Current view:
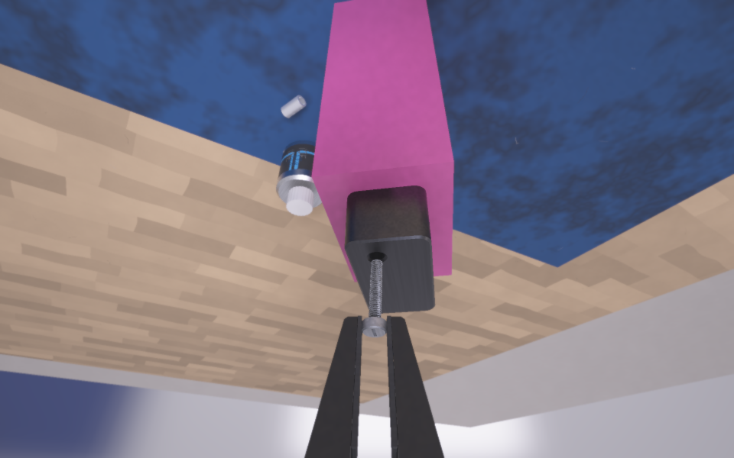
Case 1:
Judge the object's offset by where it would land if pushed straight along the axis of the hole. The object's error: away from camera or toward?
Away from the camera.
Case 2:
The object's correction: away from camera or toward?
Toward the camera.
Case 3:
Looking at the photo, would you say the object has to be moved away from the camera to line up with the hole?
No
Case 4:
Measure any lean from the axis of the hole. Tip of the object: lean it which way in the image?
Left
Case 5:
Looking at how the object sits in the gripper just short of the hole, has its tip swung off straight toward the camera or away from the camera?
Its tip has swung 3° away from the camera.
